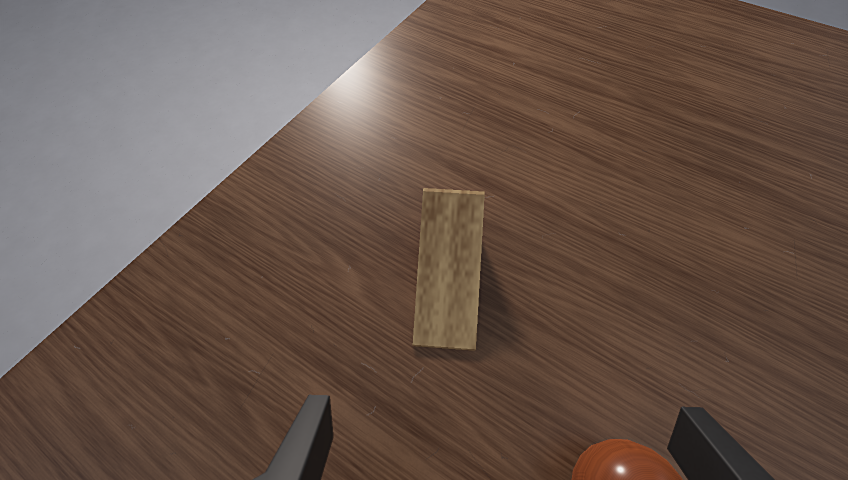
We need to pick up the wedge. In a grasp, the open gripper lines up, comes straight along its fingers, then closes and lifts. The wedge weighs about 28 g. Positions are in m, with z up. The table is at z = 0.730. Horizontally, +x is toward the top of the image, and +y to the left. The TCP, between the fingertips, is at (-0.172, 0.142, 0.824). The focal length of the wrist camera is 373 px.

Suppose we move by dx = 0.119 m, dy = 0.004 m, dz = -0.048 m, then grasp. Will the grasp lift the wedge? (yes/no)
no

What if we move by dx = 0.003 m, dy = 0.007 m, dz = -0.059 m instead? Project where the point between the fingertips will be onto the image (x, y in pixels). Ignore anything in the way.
(454, 424)

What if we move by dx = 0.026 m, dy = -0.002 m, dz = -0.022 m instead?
(486, 337)

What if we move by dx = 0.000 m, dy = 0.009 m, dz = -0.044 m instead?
(451, 430)

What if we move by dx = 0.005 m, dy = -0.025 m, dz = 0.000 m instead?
(605, 401)

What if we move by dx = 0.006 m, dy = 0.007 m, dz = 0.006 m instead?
(473, 390)

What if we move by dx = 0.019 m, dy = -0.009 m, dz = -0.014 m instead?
(517, 352)

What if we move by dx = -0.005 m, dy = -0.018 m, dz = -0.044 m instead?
(532, 446)
